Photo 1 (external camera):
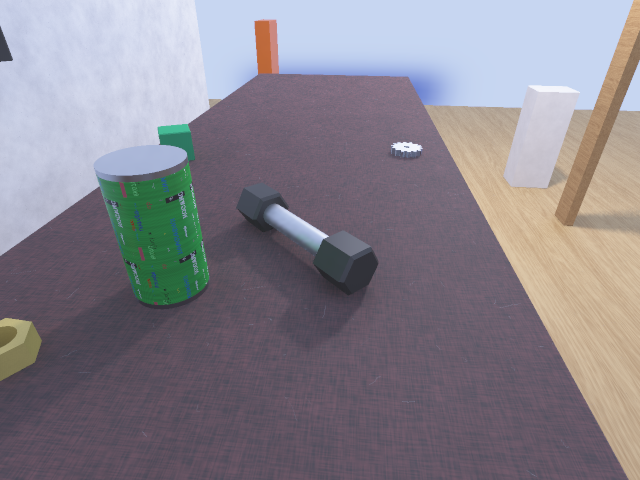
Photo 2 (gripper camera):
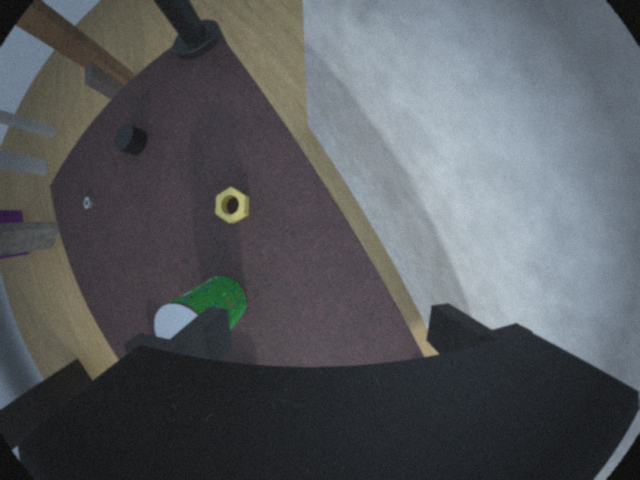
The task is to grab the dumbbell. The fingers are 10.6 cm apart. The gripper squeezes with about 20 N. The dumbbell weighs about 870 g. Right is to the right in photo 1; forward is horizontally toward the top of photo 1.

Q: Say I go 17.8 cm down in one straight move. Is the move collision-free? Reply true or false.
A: true
